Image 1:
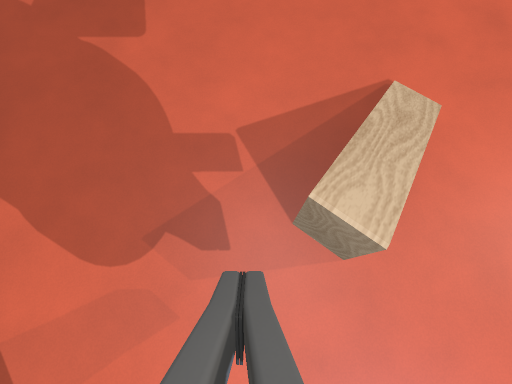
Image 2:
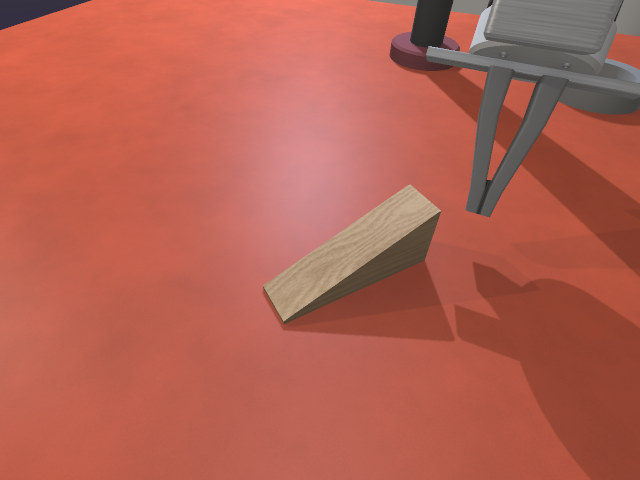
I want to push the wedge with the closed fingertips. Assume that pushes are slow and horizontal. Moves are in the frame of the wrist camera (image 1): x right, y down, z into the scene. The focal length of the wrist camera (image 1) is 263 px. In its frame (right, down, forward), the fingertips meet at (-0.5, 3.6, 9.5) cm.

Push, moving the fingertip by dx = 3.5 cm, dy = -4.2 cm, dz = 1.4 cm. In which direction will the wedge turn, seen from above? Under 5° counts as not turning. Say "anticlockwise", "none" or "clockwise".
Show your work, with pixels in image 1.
The push goes from (243, 291) to (329, 178).
In image 1, it goes mostly up.
The center of mass is at (367, 172). Projected to the push's height, it's at (378, 161).
The push's line passes left of the center of mass.
Pushing up, left of the center of mass, turns it clockwise.
Answer: clockwise

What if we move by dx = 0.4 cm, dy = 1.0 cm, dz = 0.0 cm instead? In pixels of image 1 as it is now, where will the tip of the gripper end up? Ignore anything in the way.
(252, 319)

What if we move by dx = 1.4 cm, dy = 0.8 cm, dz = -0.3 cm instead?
(281, 319)

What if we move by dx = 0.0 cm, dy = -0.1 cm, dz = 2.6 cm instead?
(245, 268)
